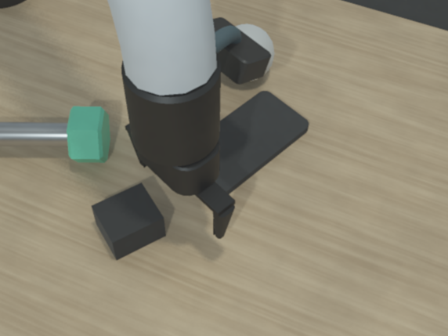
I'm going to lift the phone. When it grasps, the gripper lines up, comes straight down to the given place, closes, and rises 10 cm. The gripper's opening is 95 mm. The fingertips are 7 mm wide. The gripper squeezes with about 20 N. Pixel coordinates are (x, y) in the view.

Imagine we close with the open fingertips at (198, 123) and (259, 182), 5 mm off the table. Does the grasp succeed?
Yes.
